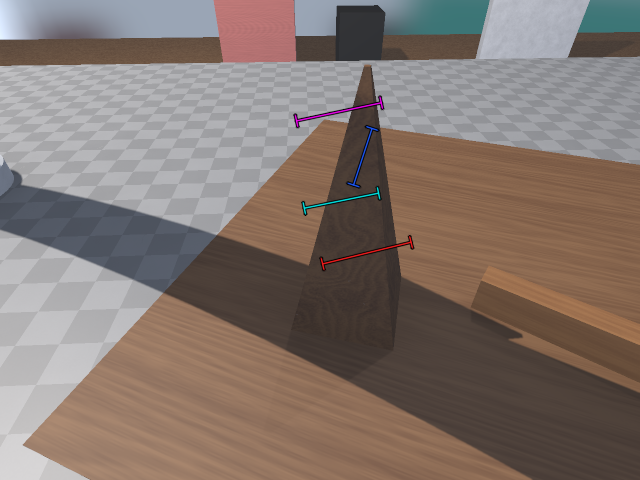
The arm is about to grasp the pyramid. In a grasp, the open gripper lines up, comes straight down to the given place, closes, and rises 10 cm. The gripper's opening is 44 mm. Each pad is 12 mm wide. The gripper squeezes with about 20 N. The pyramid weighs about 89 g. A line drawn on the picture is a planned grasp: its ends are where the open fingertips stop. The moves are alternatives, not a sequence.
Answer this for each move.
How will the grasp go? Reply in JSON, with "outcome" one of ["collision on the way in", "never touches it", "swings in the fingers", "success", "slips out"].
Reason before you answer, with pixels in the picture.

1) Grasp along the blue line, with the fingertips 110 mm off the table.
Open fingertips: [353, 184] and [372, 128]
Way in: a finger hits the pyramid at [364, 66].
Answer: {"outcome": "collision on the way in"}

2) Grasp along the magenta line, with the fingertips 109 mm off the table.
Open fingertips: [296, 120] and [381, 102]
Way in: clear.
Between the pads: nothing. They close 4 mm to the side of it.
Answer: {"outcome": "never touches it"}
